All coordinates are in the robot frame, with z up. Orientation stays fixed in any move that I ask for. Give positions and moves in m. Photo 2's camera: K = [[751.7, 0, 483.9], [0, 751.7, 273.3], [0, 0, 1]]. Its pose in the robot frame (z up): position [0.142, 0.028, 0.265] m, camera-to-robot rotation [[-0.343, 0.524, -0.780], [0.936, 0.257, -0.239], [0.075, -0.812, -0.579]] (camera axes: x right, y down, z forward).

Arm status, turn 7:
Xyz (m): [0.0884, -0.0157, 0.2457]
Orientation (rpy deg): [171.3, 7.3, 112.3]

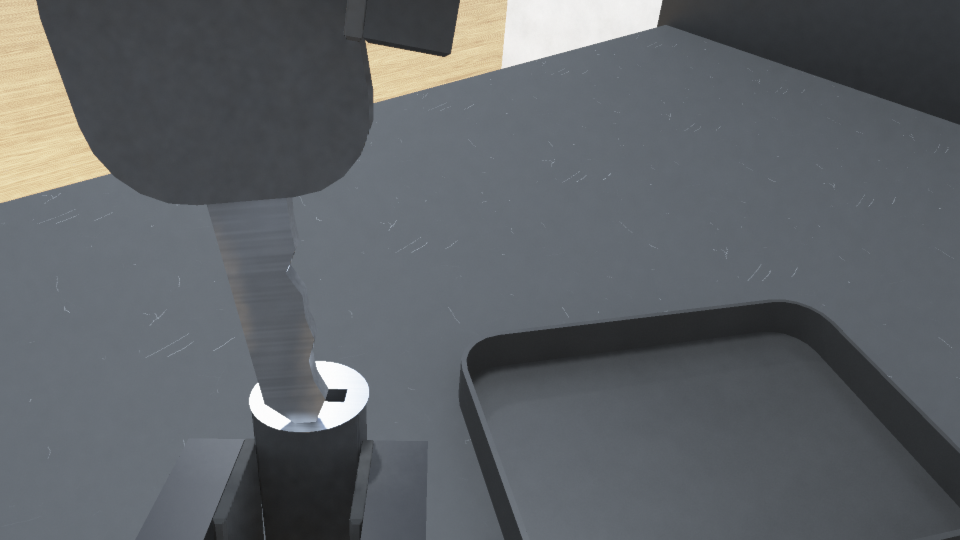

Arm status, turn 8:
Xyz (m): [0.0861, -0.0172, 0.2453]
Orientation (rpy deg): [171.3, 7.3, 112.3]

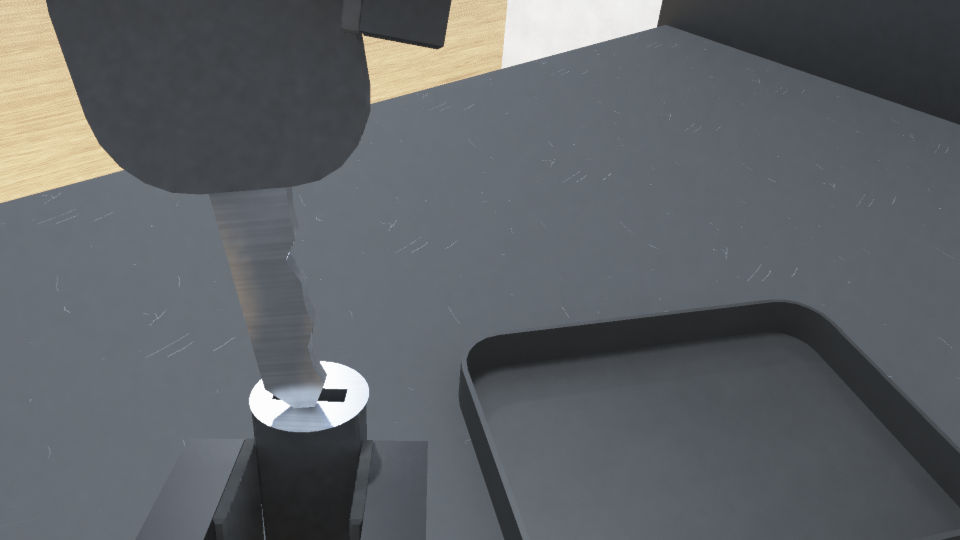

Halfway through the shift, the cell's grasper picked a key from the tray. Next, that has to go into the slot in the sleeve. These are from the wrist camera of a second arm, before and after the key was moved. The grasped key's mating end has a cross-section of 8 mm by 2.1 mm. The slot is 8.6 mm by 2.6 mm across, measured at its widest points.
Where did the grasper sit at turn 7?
[0.0884, -0.0157, 0.2457]
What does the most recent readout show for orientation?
[171.3, 7.3, 112.3]
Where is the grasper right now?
[0.0861, -0.0172, 0.2453]
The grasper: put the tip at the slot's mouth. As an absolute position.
[0.0843, -0.0178, 0.2447]
